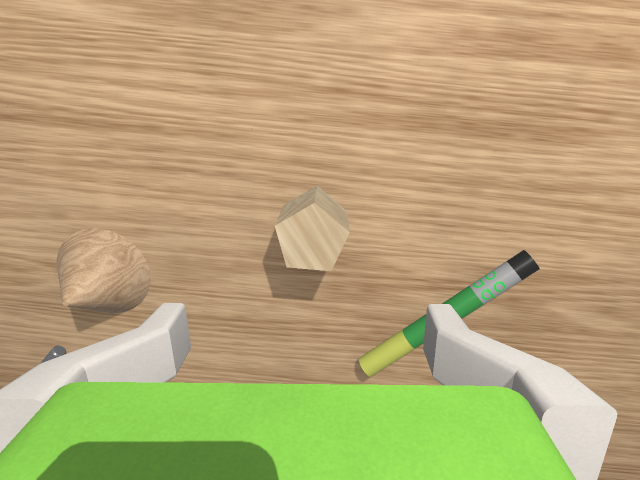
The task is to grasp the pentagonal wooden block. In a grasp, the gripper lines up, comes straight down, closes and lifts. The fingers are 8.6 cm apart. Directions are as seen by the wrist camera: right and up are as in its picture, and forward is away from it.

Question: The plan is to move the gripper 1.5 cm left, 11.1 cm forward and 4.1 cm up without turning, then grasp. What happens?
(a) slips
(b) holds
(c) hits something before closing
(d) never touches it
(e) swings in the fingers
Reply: b

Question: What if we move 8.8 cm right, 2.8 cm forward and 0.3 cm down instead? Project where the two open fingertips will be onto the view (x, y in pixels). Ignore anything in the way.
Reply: [411, 320] and [613, 321]

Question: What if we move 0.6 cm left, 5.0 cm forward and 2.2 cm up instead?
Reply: [209, 260] and [386, 261]

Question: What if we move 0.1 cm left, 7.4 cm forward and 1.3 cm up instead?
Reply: [229, 274] and [386, 275]

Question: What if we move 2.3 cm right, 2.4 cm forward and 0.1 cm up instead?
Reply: [261, 312] and [465, 313]
